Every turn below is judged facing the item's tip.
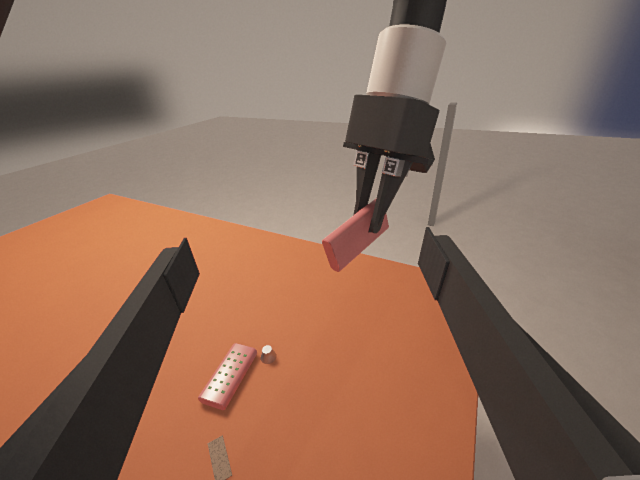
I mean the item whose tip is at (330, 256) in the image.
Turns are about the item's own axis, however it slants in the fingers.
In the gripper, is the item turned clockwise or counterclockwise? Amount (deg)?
counterclockwise, 11°
